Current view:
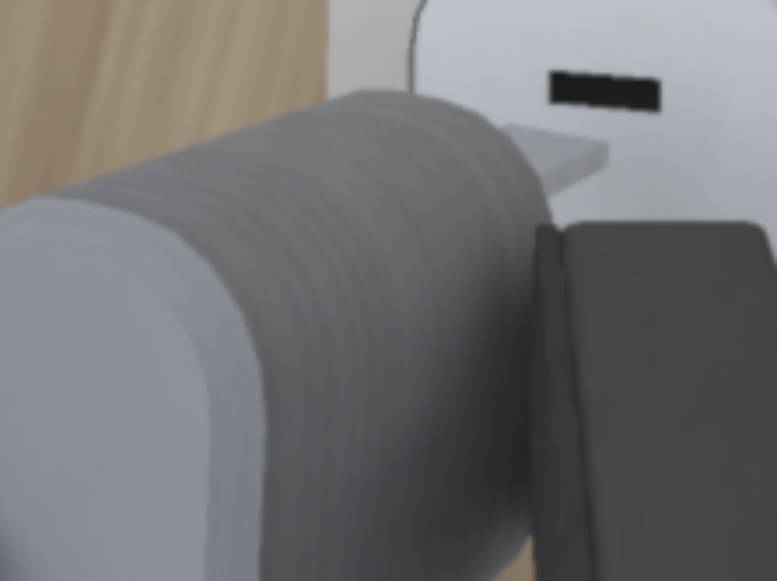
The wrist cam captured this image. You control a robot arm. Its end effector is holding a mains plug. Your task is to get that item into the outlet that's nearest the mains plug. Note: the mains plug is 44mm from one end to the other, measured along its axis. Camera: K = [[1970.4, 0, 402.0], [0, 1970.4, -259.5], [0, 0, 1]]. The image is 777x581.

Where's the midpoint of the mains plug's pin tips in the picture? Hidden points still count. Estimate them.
(555, 252)

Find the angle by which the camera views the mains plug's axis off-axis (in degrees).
29.9°

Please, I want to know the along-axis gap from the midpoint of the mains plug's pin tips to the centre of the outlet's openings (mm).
10 mm

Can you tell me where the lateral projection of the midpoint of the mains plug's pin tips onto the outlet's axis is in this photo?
(578, 253)

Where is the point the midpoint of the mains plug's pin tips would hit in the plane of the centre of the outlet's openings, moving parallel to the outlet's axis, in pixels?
(579, 188)

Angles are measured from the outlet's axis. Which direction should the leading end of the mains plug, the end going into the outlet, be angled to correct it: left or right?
left

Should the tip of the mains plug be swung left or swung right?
It should be swung left.

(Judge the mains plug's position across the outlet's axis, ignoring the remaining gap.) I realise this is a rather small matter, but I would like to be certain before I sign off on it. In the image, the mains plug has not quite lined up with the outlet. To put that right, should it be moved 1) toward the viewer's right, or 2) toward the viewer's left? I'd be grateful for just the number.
1

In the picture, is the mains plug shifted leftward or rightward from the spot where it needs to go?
It's shifted leftward.

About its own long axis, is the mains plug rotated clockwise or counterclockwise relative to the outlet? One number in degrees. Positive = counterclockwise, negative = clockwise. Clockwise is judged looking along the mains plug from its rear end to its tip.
0.0
